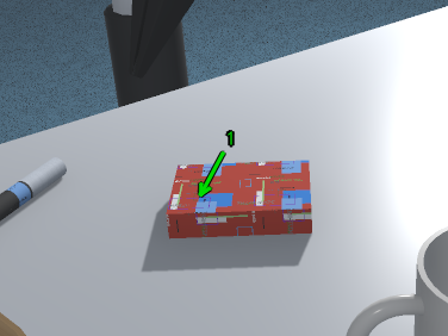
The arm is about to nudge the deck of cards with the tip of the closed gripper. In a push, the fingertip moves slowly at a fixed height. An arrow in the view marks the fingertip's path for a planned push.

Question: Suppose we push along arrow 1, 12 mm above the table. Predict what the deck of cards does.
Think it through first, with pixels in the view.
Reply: The push goes from (223, 153) to (200, 194).
In the view, it goes mostly down.
The center of mass is at (242, 197).
The push's line passes left of the center of mass.
Pushing down, left of the center of mass, turns it counterclockwise.
Answer: It slides, and turns counterclockwise by about 30° (seen from above).
